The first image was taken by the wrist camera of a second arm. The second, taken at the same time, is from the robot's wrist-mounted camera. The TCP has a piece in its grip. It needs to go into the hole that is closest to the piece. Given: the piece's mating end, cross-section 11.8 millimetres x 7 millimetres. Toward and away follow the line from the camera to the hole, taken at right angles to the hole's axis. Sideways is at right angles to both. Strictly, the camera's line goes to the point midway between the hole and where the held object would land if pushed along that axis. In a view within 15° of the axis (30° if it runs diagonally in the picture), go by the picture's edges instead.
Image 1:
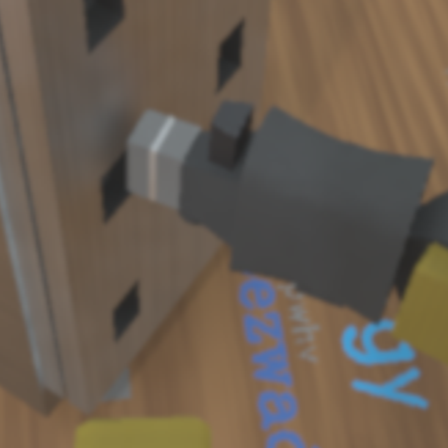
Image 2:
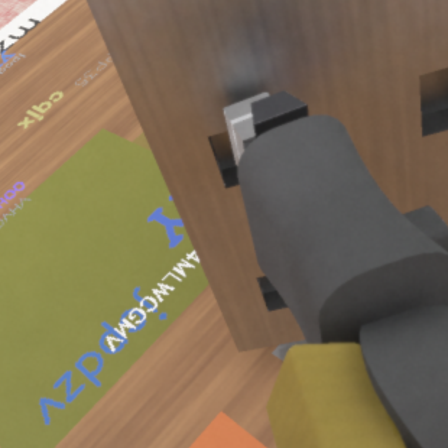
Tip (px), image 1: (136, 150)
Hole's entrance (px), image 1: (117, 185)
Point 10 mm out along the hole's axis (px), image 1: (170, 215)
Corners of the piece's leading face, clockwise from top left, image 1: (146, 110), (145, 158), (127, 188), (127, 141)
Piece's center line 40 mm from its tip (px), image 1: (390, 240)
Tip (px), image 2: (249, 127)
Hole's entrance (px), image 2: (240, 157)
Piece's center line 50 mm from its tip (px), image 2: (430, 409)
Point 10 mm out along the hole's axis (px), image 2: (251, 198)
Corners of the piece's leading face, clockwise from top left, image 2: (223, 108), (265, 92), (274, 145), (235, 159)
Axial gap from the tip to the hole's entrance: 2 mm
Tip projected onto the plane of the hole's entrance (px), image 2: (247, 119)
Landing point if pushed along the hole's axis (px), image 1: (126, 144)
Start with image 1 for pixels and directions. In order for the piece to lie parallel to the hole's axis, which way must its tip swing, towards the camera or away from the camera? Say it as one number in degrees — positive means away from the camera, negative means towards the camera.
6
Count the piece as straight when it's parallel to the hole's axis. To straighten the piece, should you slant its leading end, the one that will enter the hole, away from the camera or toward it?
away
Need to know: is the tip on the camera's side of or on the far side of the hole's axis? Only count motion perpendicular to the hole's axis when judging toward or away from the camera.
Camera's side
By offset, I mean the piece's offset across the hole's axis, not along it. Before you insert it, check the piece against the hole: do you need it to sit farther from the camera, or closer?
Farther
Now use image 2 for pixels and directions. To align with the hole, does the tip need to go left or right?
Left
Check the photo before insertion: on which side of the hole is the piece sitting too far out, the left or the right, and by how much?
The right, 3 mm
